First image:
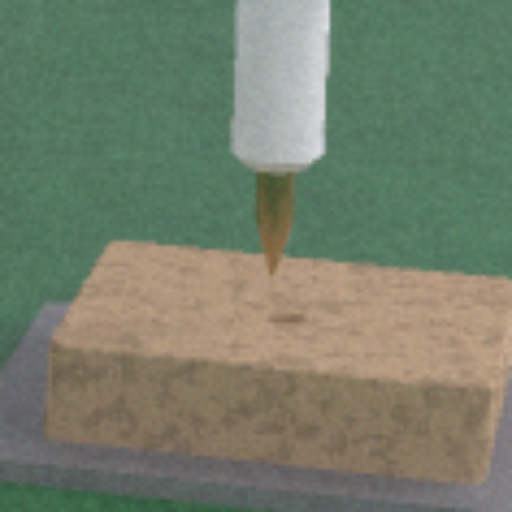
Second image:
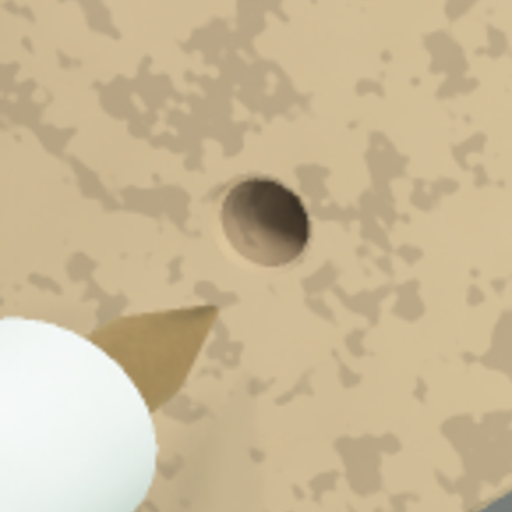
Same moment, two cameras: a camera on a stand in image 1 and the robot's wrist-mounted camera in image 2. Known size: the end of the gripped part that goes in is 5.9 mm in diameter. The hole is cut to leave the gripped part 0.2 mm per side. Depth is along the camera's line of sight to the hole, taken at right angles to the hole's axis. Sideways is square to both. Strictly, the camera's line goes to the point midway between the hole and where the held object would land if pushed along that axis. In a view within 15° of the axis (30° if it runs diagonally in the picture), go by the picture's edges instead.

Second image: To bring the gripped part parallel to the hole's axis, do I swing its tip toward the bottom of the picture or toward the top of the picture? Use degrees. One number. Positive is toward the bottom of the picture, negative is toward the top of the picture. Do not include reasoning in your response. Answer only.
+4
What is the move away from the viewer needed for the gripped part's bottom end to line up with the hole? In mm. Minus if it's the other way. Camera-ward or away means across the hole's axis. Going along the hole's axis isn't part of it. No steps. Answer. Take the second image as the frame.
-1.7
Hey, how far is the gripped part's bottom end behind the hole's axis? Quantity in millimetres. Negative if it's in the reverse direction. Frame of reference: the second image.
+1.7
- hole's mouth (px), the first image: (283, 318)
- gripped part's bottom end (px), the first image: (272, 273)
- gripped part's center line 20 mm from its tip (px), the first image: (277, 145)
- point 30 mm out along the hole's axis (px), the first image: (301, 124)
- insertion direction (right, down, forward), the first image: [-0.04, 0.90, 0.42]
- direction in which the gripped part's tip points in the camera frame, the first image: [0.01, 0.88, 0.47]
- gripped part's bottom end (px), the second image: (212, 310)
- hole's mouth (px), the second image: (261, 224)
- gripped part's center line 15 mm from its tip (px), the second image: (82, 400)
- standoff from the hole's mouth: 7.7 mm
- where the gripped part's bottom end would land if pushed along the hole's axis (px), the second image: (269, 279)
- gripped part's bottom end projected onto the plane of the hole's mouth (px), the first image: (267, 322)
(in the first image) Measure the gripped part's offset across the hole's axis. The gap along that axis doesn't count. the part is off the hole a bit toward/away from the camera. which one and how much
toward, 3.1 mm
